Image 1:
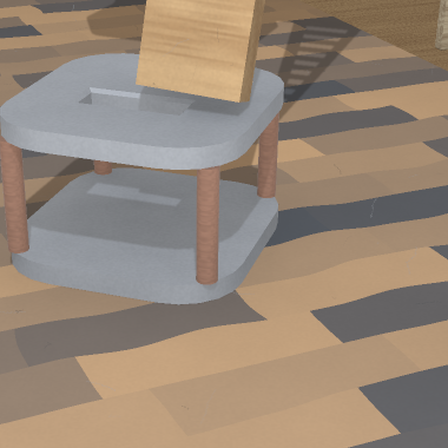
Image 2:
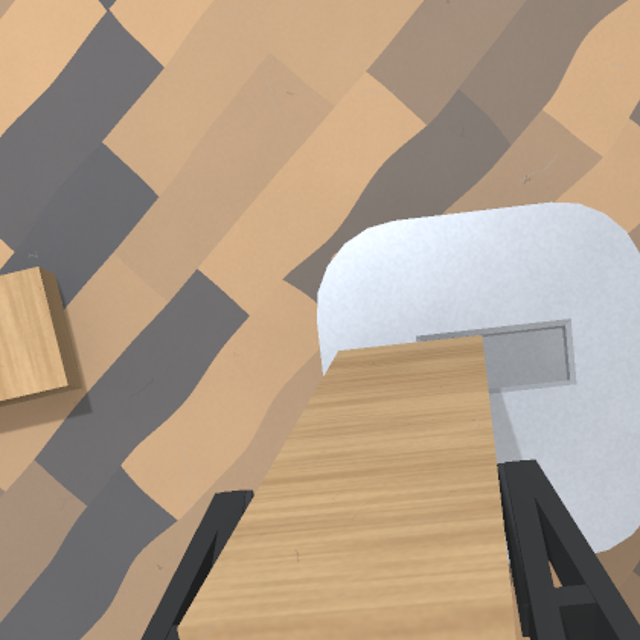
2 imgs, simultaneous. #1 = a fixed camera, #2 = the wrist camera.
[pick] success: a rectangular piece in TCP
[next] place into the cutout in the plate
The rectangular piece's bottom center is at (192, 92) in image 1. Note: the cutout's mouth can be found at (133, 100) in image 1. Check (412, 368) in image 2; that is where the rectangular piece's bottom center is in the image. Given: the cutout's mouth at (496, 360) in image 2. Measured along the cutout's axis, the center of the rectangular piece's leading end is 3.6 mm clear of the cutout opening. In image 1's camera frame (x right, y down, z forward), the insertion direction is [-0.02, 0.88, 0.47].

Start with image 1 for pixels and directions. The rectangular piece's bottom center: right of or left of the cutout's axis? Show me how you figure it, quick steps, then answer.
Bottom at (192, 92), cutout at (133, 100)
Gap along the axis ≈ 3.6 mm
Pushed straight in, it lands at (192, 107)
Its miss has a component of 59.7 px right
Scale that way ≈ 4.29 px/mm
Offset = 59.7 / 4.29 = 13.9 mm
Final answer: right
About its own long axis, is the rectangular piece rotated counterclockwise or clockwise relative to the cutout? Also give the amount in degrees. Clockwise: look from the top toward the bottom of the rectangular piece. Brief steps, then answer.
Across its bottom, its midline runs from (142, 84) to (244, 101)
Matched to the cutout, that would run from (142, 84) to (244, 101)
So it's rolled about 0°
Final answer: 0 degrees
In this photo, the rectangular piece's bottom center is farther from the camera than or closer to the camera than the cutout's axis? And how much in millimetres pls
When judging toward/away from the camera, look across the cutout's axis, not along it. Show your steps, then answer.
Bottom at (192, 92), cutout at (133, 100)
Gap along the axis ≈ 3.6 mm
Pushed straight in, it lands at (192, 107)
Its miss has a component of 7.0 px closer to the camera
Scale that way ≈ 1.4 px/mm
Offset = 7.0 / 1.4 = 5.0 mm
Final answer: closer, 5.0 mm
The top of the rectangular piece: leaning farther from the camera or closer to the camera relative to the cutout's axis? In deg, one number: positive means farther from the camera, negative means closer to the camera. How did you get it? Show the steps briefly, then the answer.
Bottom at (192, 92)
10 mm back along its center line: (199, 48)
If it were straight, that would be at (193, 50)
The difference has a component of 3.0 px farther from the camera
At about 1.25 px/mm, that's 3.0 / 1.25 = 2.4 mm
Its top leans asin(2.4 / 10) = 14° that way, so its bottom points closer to the camera
Final answer: 14
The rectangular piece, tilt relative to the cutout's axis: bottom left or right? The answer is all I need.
left
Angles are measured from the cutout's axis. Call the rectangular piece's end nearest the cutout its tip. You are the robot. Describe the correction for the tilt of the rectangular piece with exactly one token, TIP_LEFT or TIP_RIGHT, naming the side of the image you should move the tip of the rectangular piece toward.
TIP_RIGHT
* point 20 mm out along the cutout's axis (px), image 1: (131, 16)
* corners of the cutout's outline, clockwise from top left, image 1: (74, 100), (91, 88), (191, 100), (177, 113)
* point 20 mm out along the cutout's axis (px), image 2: (504, 349)
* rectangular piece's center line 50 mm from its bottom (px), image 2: (395, 451)
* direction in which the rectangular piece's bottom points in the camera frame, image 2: [0.06, -0.38, 0.92]
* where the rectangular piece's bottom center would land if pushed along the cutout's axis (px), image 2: (413, 370)
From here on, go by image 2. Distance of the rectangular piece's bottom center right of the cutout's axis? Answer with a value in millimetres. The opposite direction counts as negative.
-14.7
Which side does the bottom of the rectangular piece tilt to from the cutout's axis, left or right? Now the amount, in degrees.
right, 1 degree
